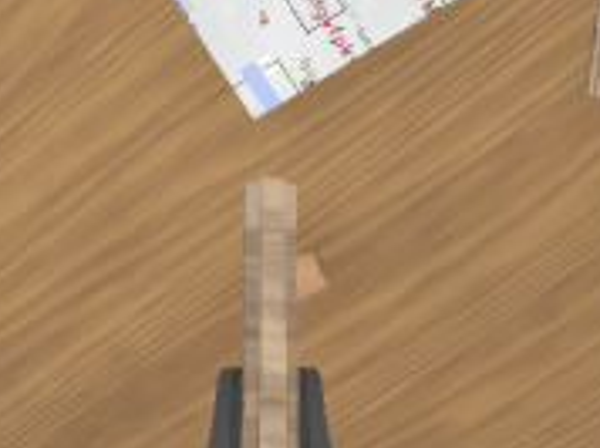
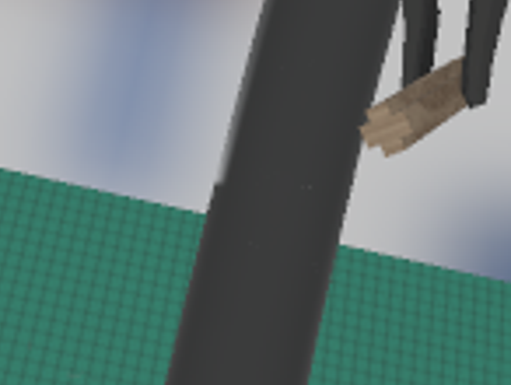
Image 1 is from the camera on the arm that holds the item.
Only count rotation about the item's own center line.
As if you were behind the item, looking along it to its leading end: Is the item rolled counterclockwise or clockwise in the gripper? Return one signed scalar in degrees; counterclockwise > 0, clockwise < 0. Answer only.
-8
